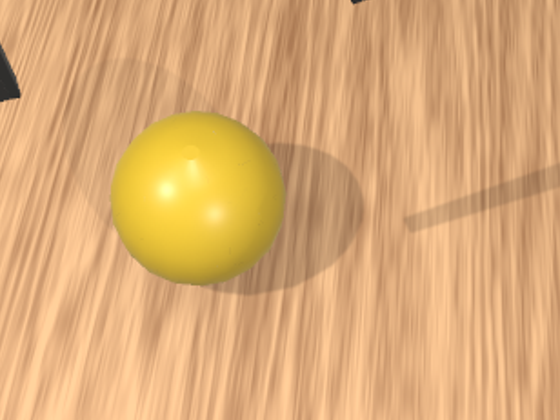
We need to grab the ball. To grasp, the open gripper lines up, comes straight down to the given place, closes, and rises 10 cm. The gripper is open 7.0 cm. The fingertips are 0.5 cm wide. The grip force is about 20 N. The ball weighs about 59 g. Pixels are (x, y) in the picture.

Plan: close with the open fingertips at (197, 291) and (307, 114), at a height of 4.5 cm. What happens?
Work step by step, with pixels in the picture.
Way in: clear.
The fingers overlap it by 0.5 cm from their tips.
They meet a corner or a slope.
That's too steep for friction to hold.
Answer: It slips out as the fingers close.
